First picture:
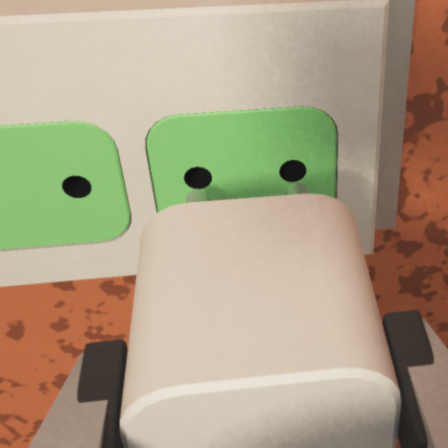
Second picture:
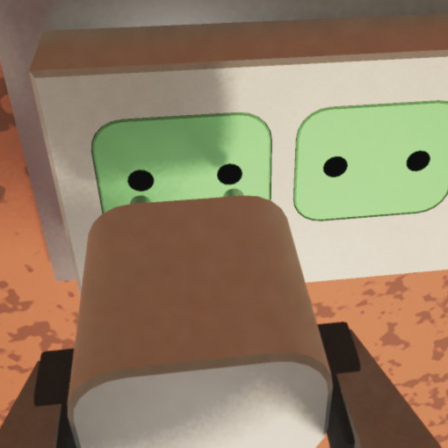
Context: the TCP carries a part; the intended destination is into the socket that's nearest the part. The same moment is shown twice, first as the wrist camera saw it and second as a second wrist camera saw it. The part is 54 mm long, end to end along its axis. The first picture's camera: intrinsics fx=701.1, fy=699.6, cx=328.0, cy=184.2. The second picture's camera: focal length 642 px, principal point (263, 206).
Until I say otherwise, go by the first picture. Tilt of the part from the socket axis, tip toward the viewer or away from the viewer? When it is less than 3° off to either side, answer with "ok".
ok
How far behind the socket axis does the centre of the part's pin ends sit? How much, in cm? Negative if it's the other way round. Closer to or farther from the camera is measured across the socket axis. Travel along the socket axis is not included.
-0.06
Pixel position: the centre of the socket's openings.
(245, 174)
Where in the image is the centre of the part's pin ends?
(247, 193)
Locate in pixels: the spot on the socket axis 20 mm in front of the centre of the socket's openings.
(250, 239)
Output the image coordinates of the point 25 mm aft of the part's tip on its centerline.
(254, 285)
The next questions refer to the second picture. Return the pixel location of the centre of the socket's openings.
(185, 177)
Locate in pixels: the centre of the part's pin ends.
(187, 199)
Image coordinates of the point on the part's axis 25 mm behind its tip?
(193, 281)
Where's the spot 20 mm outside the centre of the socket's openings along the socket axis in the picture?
(190, 236)
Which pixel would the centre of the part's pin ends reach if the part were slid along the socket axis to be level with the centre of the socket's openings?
(185, 179)
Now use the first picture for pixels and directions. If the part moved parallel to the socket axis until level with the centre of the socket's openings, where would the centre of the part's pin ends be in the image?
(245, 172)
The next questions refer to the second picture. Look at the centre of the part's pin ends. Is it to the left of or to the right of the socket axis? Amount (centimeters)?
0.00 cm
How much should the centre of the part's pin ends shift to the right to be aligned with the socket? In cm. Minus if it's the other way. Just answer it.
0.00
